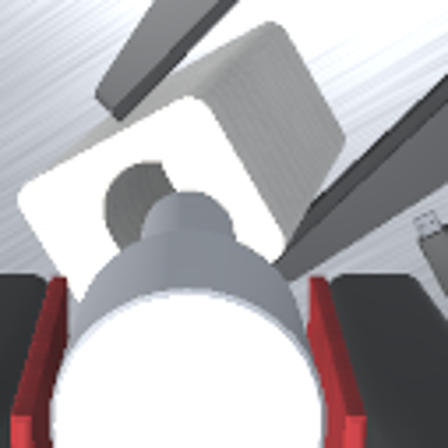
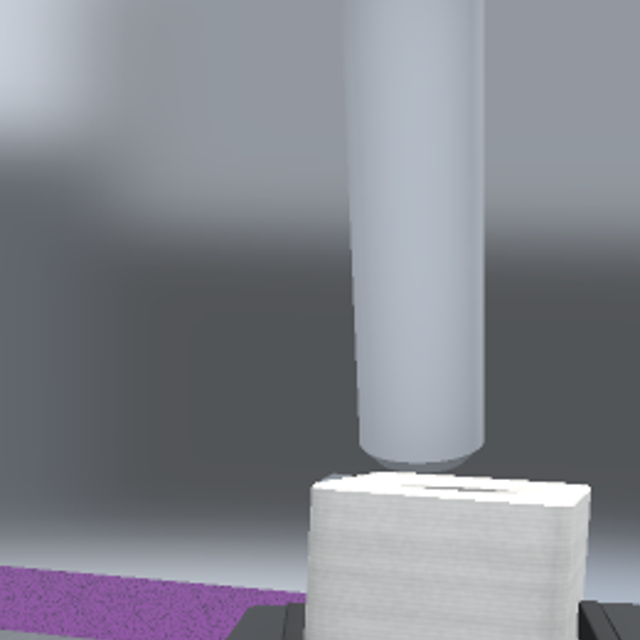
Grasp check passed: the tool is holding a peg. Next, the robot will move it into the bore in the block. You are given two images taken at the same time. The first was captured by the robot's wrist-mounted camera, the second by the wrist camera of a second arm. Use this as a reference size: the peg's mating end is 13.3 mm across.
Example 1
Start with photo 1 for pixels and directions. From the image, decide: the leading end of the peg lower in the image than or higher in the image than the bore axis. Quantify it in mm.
Lower, 0.5 mm
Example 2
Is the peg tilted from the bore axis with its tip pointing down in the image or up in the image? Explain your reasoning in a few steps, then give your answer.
Tip at [188, 233]
50 mm back along its center line: [188, 340]
If it were straight, that would be at [56, 401]
The difference has a component of 67.9 px up in the image
At about 8.28 px/mm, that's 67.9 / 8.28 = 8.2 mm
Its rear end leans asin(8.2 / 50) = 9° that way, so its tip points down in the image
Answer: Down
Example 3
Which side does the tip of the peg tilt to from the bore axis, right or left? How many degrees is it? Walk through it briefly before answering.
Tip at [188, 233]
50 mm back along its center line: [188, 340]
If it were straight, that would be at [56, 401]
The difference has a component of 126.3 px right
At about 8.87 px/mm, that's 126.3 / 8.87 = 14.2 mm
Its rear end leans asin(14.2 / 50) = 16° that way, so its tip points left
Answer: Left, 16 degrees
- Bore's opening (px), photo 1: [156, 218]
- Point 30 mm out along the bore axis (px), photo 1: [82, 302]
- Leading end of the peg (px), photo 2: [422, 456]
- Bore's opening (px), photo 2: [459, 485]
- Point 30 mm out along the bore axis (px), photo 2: [476, 211]
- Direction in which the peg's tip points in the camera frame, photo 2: [0.05, 0.92, 0.38]
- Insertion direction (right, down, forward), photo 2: [-0.05, 1.00, 0.08]
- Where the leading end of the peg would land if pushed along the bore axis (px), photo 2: [420, 485]
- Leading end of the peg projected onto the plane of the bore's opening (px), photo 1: [194, 225]
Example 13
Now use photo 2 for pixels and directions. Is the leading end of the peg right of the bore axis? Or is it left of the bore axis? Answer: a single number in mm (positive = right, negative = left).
-4.3
